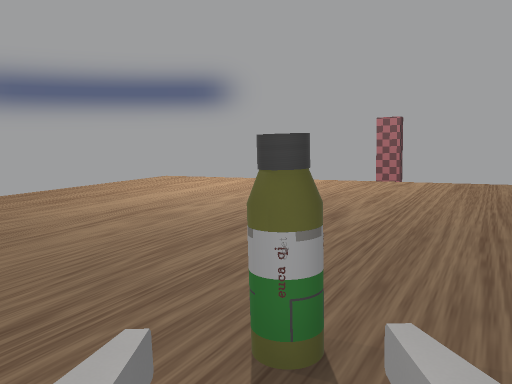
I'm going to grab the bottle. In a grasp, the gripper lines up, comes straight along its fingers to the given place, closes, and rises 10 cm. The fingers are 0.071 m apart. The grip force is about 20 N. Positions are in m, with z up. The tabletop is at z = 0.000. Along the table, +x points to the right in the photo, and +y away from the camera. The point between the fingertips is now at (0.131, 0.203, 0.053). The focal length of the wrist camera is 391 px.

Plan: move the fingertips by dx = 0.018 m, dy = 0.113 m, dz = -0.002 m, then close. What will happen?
It's held firmly, and lifts cleanly.

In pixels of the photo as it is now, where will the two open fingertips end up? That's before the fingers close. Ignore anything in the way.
(233, 252) and (353, 249)

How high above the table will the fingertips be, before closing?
0.052 m

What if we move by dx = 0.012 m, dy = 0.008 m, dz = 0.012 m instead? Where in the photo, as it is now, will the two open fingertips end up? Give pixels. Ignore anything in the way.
(194, 303) and (415, 298)
